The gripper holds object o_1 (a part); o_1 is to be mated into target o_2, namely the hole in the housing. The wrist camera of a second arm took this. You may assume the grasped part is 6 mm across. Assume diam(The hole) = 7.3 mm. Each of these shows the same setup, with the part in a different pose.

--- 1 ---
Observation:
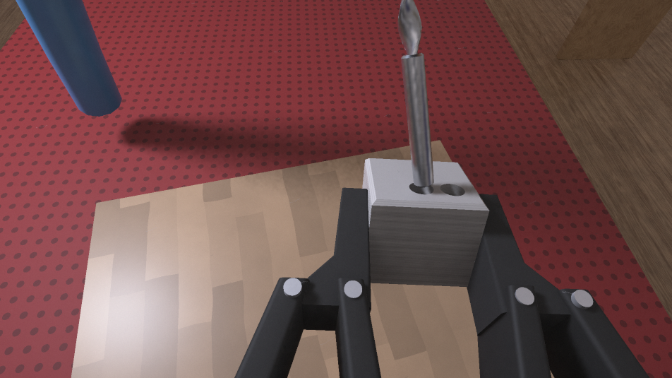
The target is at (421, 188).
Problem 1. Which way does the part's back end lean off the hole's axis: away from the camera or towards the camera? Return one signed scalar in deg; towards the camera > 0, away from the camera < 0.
-4
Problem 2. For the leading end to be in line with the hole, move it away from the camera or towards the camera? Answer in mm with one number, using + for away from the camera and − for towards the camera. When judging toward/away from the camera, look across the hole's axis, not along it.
0.1
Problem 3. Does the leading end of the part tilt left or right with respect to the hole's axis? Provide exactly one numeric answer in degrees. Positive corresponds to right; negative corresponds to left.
14
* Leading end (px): (423, 184)

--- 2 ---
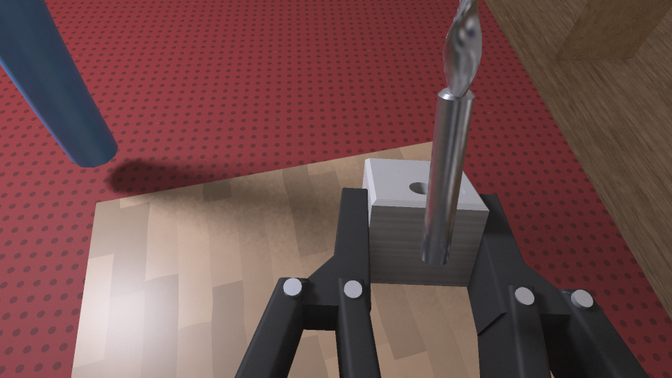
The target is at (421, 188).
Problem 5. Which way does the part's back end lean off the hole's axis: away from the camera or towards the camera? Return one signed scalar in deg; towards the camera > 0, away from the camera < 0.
4
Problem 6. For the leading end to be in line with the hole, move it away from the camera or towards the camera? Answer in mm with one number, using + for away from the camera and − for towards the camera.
33.2
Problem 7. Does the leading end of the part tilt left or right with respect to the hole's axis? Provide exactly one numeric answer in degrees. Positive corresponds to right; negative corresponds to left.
4
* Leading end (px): (434, 258)

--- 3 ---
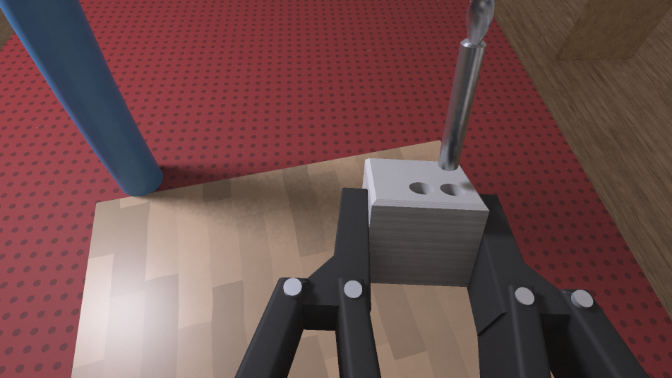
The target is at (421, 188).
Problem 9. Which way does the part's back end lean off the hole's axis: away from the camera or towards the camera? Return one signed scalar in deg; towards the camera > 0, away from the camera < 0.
11
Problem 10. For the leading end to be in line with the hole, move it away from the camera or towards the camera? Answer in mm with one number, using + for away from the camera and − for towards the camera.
-5.4
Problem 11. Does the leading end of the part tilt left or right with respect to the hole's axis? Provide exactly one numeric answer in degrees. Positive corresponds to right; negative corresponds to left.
0
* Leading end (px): (447, 166)

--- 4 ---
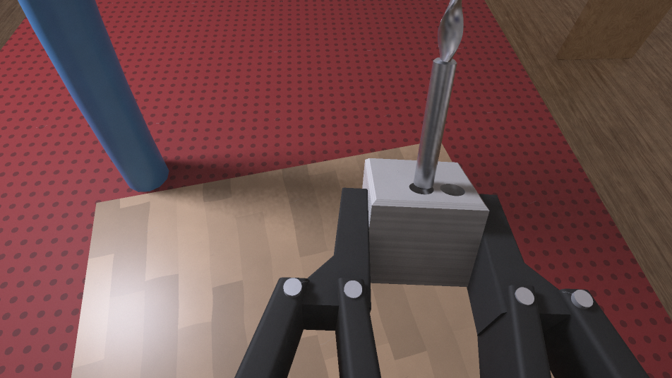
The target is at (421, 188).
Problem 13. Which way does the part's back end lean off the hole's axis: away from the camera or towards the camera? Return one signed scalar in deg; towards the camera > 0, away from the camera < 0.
2
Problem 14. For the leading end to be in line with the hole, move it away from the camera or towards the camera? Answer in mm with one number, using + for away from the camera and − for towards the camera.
-1.7
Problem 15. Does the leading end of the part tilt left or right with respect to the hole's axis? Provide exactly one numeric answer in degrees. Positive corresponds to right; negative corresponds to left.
0
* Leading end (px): (423, 185)

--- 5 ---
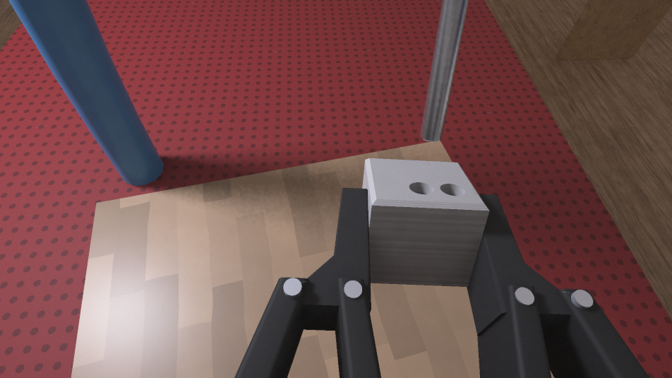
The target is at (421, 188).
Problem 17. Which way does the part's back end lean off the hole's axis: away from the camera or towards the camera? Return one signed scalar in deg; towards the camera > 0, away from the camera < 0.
0
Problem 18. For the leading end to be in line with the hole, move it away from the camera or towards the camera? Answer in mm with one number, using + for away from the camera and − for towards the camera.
0.0
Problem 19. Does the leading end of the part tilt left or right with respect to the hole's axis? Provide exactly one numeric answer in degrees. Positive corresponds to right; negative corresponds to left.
0
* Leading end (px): (430, 138)

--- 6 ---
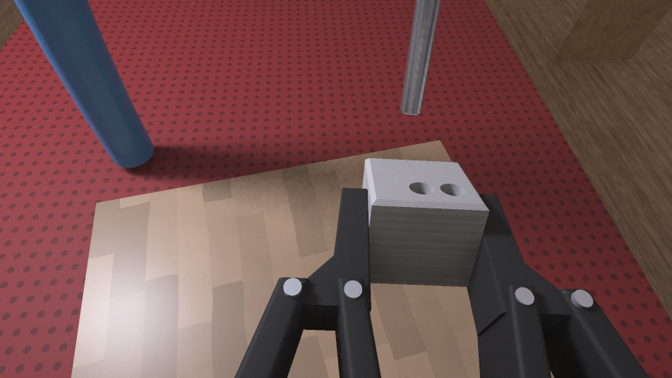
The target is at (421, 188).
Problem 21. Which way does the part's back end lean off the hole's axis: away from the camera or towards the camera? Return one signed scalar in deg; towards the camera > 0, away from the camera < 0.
-2
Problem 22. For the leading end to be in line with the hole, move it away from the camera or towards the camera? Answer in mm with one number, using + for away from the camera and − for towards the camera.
-1.4
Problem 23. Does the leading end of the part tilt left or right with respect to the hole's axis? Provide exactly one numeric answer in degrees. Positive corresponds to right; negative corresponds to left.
-1
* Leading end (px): (410, 112)

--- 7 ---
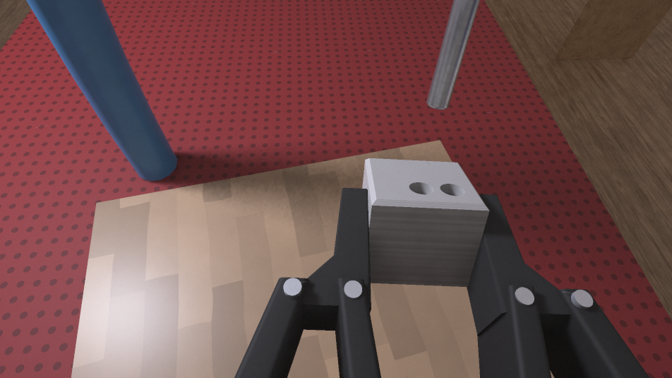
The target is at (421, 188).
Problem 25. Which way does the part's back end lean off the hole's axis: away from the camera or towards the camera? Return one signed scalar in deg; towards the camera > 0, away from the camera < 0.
-4
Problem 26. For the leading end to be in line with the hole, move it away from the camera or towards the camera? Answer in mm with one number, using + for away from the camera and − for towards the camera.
0.1
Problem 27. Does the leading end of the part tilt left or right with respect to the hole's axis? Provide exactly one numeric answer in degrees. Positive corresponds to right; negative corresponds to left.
-5
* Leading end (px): (436, 106)
